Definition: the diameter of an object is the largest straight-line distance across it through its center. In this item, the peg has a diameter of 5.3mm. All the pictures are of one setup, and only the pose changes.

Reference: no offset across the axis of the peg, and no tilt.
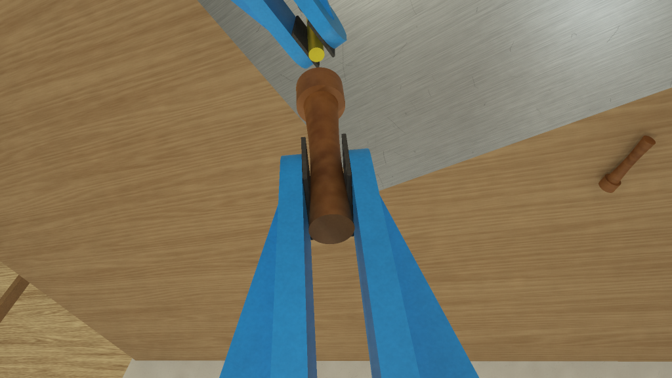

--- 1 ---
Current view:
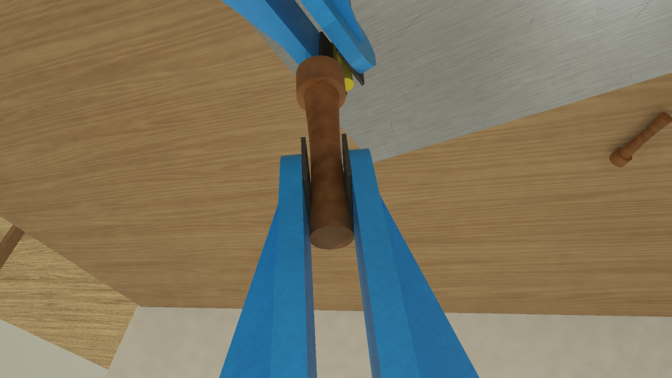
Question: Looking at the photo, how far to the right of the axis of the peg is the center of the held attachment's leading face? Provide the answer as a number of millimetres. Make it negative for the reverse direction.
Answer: -7
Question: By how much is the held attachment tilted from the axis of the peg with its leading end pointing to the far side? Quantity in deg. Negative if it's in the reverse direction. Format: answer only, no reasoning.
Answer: 0.0
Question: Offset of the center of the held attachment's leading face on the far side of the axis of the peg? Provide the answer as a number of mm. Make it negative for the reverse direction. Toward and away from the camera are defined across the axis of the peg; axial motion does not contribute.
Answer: -7
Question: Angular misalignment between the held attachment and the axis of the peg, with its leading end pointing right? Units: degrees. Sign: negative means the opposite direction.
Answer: 0.5
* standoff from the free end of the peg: 2 mm

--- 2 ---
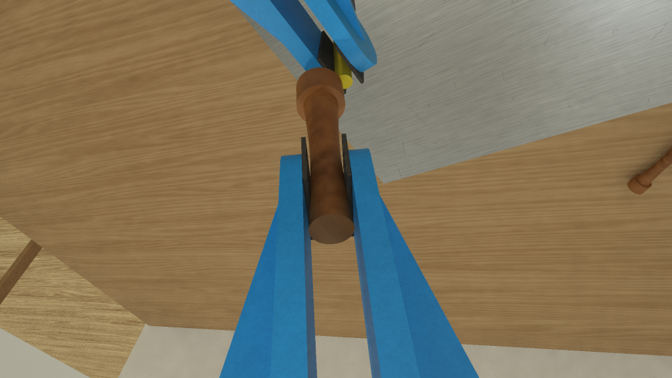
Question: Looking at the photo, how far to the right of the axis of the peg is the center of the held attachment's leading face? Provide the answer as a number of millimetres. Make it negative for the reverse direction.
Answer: -7
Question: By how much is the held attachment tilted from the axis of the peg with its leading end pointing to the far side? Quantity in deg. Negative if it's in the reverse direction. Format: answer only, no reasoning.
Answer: 4.3
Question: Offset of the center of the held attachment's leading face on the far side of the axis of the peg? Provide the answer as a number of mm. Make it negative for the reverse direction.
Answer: 1
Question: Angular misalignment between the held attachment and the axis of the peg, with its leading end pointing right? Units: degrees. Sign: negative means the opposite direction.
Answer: -2.5
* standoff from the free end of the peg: 1 mm

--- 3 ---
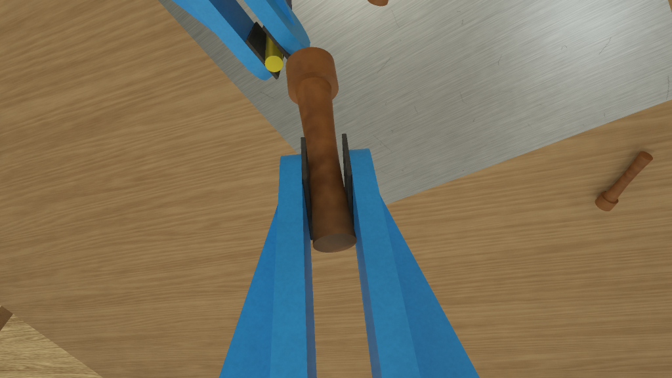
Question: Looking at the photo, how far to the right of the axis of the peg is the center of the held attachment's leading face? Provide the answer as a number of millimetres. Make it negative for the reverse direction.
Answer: 10
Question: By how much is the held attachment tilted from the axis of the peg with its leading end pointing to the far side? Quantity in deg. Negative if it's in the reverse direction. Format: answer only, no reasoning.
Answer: -16.4
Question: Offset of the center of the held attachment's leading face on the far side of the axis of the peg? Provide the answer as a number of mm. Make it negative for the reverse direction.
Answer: -1
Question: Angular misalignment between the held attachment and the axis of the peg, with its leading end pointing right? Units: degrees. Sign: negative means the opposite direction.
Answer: -3.2
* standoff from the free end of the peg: 4 mm

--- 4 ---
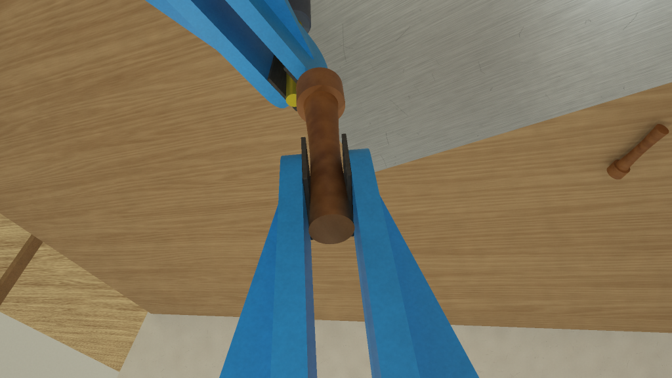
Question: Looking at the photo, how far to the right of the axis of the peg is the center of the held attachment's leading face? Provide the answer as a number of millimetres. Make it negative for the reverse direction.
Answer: 8
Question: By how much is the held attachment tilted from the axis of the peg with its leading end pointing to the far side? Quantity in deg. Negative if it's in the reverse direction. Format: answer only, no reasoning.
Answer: 6.6
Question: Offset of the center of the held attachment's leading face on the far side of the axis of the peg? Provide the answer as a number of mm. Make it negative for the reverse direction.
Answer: -7
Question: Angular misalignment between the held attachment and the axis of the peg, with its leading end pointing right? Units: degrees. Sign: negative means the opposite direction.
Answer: -1.1
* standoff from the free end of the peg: 2 mm

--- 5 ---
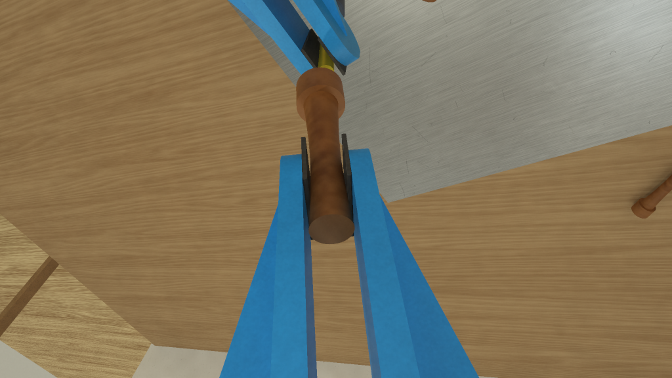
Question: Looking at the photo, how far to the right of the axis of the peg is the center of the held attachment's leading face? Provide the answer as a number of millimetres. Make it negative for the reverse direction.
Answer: -2
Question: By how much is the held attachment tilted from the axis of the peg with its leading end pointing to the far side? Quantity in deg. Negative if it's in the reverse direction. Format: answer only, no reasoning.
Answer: 0.8
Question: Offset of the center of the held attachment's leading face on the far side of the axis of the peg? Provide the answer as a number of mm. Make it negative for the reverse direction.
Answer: -1
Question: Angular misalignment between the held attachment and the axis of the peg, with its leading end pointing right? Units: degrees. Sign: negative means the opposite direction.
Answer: -5.0
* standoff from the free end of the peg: 11 mm

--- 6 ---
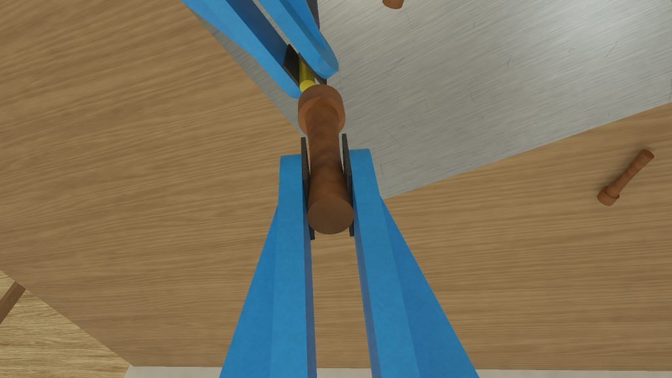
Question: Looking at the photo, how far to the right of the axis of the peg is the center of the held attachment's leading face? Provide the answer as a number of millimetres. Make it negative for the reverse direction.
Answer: 4
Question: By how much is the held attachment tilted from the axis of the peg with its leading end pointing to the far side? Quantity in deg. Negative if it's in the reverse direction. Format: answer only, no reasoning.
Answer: 10.2
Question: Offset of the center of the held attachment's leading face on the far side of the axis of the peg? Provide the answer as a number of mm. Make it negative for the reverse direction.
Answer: 0
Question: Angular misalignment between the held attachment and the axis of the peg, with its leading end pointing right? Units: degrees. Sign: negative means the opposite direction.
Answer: 0.1
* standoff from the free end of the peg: 11 mm

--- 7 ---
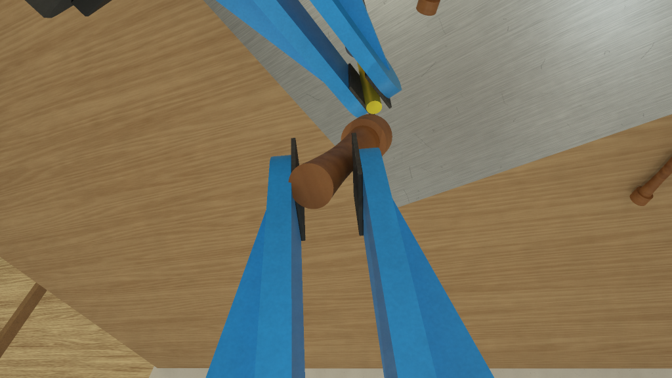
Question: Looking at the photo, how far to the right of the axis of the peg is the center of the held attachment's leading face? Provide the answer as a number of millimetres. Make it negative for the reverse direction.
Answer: -3
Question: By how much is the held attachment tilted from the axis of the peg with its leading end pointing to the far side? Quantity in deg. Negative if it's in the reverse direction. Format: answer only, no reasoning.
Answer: 31.5
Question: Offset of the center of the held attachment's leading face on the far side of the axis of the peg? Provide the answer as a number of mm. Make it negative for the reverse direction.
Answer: 2
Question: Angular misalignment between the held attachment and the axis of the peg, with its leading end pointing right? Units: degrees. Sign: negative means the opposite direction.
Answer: 14.3
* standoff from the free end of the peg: 11 mm
